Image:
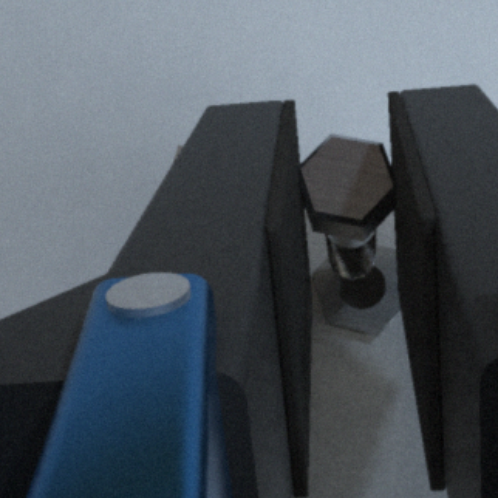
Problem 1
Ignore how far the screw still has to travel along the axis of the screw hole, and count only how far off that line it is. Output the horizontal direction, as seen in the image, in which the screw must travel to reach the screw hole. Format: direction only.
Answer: right

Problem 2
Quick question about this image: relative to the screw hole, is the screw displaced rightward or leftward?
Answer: It's displaced leftward.

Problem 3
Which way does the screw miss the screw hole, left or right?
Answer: left

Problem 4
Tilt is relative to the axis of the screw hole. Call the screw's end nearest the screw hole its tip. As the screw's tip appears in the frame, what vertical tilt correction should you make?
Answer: Tip tilted up

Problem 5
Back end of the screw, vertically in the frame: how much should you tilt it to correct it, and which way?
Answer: 2.7°, down

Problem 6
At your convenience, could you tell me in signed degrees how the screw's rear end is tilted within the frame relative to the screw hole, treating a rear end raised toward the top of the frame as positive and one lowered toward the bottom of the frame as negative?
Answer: +2.7°

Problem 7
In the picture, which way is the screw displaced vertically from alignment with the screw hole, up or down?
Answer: Up

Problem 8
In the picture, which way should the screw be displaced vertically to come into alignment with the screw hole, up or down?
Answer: Down
